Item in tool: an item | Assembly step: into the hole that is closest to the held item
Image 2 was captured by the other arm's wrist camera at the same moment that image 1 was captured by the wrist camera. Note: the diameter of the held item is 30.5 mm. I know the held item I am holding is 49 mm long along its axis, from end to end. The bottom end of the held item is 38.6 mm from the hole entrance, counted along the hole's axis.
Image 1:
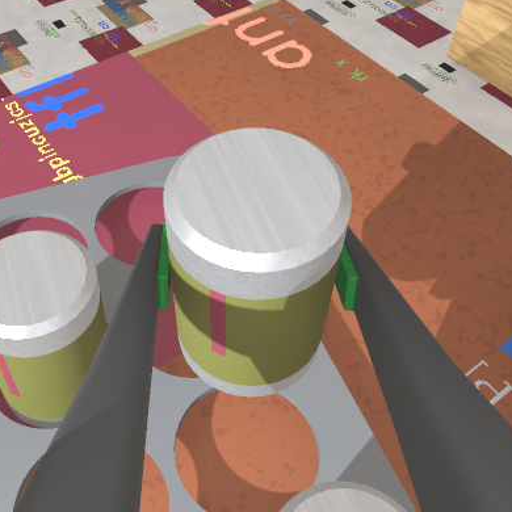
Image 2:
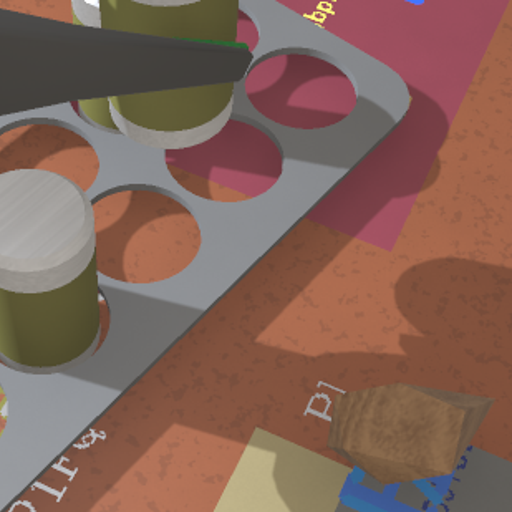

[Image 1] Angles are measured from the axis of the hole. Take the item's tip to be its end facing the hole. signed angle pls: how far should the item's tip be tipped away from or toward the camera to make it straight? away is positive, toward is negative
-3.1°
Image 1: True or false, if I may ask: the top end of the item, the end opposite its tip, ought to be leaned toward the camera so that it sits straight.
False
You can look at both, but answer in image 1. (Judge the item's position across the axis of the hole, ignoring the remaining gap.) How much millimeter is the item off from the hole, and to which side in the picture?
2.8 mm to the left
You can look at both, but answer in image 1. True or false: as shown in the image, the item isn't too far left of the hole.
False
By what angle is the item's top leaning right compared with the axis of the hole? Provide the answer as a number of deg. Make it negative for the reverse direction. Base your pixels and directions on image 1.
-1.4
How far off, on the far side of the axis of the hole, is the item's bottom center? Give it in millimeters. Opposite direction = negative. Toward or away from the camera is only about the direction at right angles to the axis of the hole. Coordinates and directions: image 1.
9.1
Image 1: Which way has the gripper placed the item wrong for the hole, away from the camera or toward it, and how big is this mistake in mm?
Away from the camera, 9.1 mm.
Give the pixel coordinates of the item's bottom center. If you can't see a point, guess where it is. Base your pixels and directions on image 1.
[248, 333]
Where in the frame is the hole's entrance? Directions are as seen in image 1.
[246, 447]
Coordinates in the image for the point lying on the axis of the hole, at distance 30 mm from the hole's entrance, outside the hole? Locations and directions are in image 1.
[254, 392]
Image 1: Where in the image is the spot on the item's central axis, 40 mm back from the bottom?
[255, 220]
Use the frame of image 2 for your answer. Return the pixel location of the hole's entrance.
[138, 232]
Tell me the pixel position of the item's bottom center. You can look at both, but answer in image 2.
[171, 109]
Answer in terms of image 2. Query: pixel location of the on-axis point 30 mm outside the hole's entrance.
[140, 152]
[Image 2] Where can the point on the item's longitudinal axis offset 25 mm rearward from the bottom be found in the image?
[169, 19]
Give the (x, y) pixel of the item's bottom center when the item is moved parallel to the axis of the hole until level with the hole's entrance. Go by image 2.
[165, 217]
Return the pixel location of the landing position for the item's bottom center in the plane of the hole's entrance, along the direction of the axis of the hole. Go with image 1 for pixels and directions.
[240, 411]
